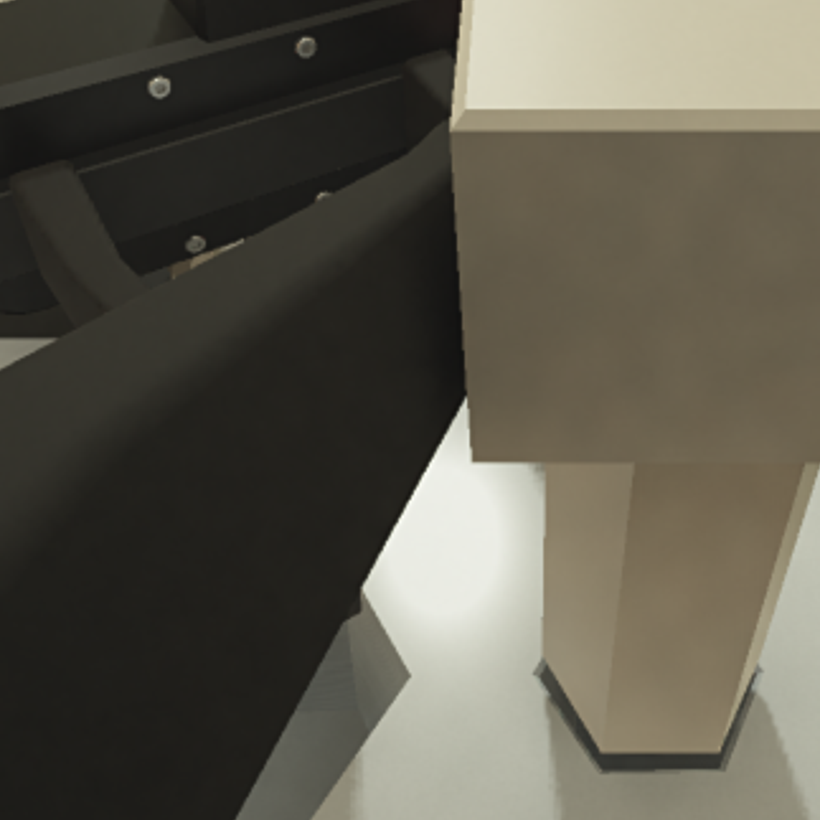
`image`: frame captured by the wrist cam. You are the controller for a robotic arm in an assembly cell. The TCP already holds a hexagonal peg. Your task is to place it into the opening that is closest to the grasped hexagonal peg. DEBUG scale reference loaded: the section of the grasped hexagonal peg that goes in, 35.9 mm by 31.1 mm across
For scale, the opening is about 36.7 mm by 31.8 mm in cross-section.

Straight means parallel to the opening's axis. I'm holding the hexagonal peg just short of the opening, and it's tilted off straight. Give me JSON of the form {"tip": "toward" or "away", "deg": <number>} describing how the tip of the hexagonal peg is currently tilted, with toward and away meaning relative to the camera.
{"tip": "away", "deg": 8}
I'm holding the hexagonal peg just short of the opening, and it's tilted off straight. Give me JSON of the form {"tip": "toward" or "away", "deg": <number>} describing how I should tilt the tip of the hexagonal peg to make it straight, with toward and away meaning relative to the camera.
{"tip": "toward", "deg": 8}
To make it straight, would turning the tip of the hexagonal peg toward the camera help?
Yes
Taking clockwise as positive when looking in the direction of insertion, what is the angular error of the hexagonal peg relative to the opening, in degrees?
2°
